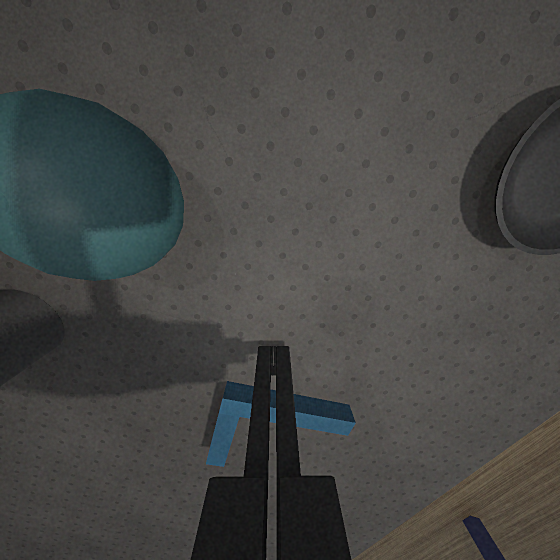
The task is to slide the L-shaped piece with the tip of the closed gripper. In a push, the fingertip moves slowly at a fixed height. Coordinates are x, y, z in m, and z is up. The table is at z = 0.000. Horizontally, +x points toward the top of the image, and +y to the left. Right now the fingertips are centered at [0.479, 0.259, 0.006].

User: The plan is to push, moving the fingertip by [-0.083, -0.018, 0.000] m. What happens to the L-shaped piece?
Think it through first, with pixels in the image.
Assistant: The push goes from [273, 351] to [296, 429].
In the image, it goes mostly down.
The center of mass is at [262, 417].
The push's line passes right of the center of mass.
Pushing down, right of the center of mass, turns it clockwise.
Answer: It slides, and turns clockwise by about 30° (seen from above).

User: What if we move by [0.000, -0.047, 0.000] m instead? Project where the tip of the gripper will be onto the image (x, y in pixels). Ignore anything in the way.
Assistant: [339, 350]

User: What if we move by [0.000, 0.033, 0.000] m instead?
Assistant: [226, 351]
